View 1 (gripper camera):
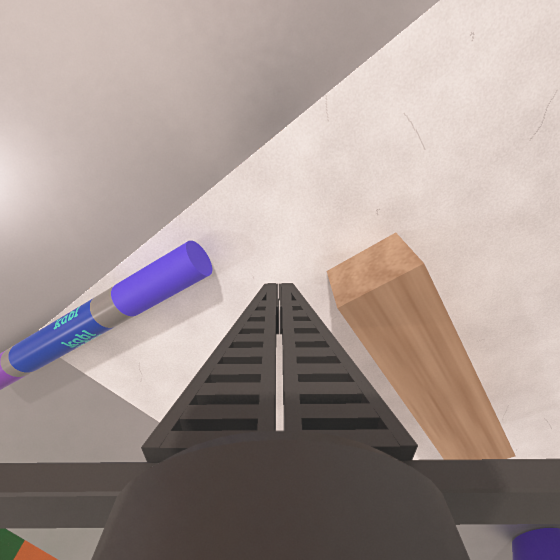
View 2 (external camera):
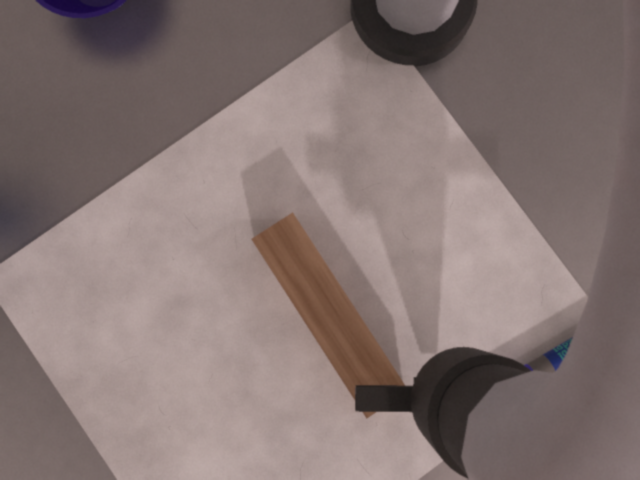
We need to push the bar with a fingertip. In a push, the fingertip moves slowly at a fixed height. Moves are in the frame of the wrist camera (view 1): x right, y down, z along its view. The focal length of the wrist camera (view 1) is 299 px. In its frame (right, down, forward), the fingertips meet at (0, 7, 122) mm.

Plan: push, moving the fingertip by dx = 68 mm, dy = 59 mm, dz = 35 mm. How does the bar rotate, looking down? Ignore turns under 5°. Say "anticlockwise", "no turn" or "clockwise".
no turn
